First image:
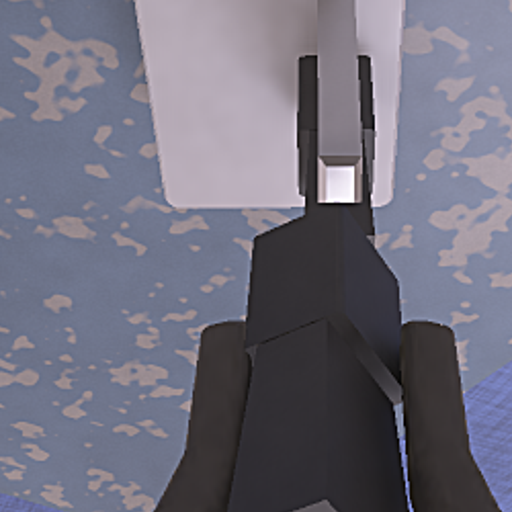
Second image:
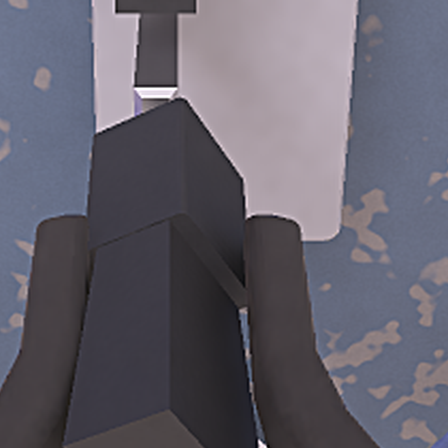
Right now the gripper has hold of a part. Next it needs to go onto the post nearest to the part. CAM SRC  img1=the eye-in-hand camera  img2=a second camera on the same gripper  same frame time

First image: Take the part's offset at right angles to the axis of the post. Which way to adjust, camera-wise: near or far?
Near.
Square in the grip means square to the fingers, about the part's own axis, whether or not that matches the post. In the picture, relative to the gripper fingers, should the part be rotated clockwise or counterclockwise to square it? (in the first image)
It should be rotated clockwise.
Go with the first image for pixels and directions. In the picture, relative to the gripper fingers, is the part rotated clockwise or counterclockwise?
It's rotated counterclockwise.
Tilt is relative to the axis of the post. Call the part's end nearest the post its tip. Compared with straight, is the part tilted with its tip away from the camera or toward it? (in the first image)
It's tilted with its tip away from the camera.
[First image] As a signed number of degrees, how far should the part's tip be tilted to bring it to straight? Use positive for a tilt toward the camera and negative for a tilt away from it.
+9°
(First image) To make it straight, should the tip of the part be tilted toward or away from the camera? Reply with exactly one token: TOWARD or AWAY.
TOWARD
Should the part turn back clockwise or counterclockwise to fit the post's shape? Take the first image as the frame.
clockwise
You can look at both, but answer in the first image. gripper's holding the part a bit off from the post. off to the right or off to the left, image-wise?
to the left
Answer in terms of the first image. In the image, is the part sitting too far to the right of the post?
No
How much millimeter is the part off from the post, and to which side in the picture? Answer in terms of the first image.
1.9 mm to the left
